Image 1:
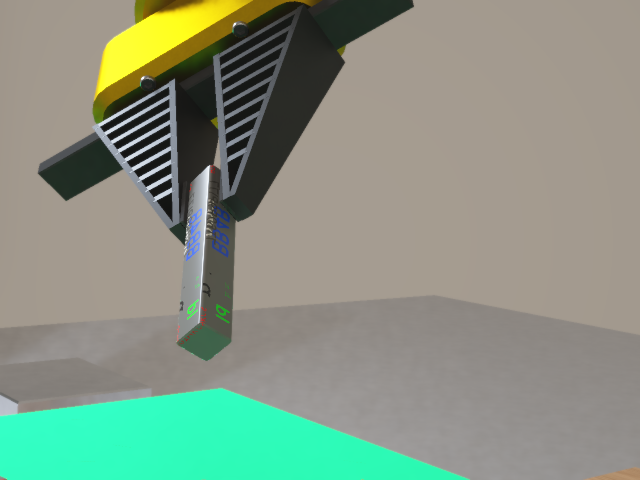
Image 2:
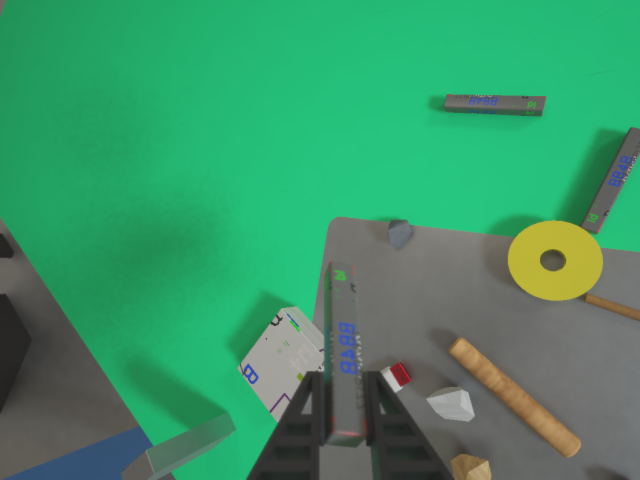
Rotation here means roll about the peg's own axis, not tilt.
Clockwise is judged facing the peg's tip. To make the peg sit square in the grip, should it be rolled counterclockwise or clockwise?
clockwise
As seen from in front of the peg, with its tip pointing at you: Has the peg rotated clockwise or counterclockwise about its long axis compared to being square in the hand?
counterclockwise
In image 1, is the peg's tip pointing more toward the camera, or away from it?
toward
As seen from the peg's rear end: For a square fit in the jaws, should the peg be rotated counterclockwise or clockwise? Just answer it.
counterclockwise
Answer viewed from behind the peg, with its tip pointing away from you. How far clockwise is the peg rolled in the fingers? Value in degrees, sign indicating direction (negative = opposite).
15
